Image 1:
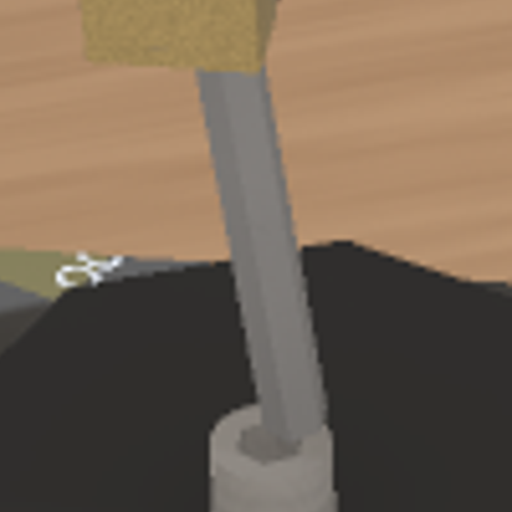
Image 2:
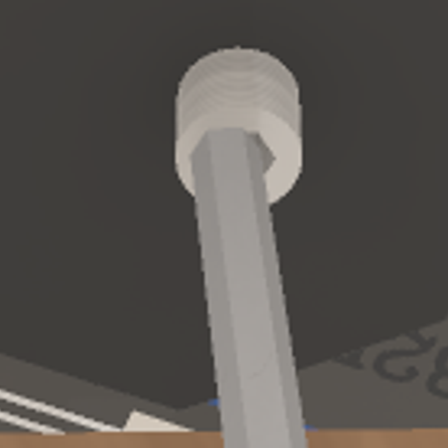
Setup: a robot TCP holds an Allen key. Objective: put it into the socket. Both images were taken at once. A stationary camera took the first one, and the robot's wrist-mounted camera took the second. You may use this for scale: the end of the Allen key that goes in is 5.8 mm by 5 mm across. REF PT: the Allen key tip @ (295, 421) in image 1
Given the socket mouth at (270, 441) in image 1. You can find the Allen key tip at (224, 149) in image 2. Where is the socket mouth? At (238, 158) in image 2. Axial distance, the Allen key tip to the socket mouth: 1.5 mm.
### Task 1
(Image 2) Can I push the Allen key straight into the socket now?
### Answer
No. Tilt the Allen key's rear end 5.5° left and 4.7° to the near side, pivoting on its leading end. Move the Allen key 0.12 cm right and 0.21 cm to the far side. Then guide it straight in.
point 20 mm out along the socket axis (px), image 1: (260, 256)
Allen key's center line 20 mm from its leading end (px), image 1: (264, 250)
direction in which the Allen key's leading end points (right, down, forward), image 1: [0.11, 0.69, 0.71]
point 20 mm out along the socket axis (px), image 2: (240, 328)
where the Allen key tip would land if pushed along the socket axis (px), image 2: (224, 137)
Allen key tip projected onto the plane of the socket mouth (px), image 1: (296, 435)
